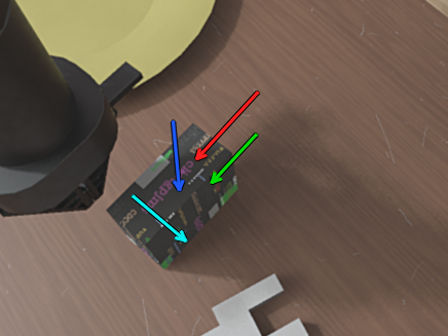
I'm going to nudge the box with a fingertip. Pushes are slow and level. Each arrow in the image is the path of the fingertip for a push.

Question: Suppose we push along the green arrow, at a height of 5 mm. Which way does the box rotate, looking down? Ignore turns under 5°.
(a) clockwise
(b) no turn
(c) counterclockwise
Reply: b
